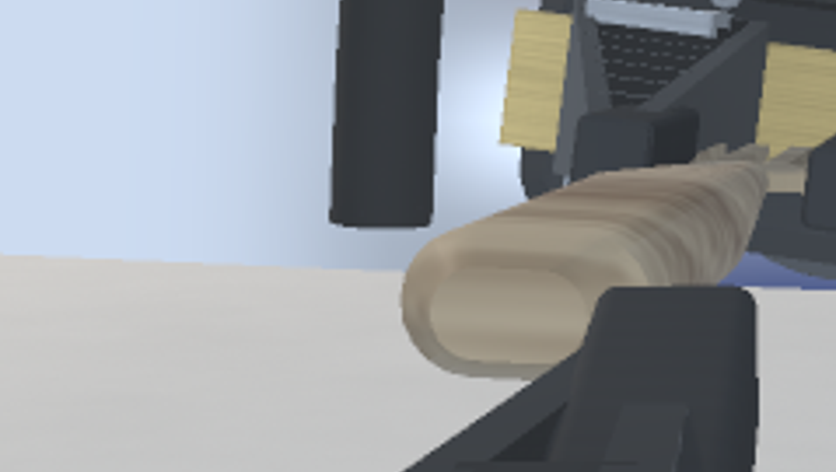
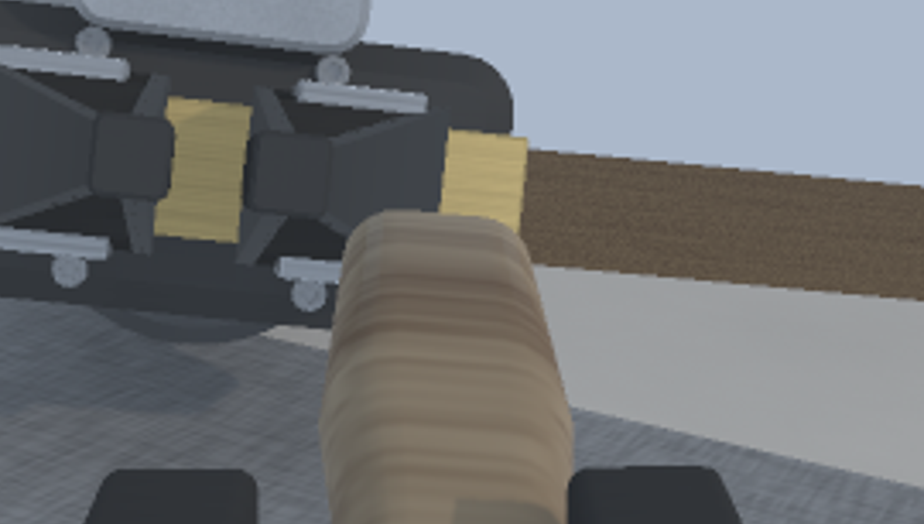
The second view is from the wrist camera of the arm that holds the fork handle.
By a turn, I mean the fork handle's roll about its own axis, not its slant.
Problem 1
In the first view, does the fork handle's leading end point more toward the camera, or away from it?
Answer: toward

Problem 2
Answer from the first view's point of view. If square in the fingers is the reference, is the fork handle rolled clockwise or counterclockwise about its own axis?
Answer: counterclockwise

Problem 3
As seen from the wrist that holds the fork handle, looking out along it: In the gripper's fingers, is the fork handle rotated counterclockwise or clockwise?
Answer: clockwise
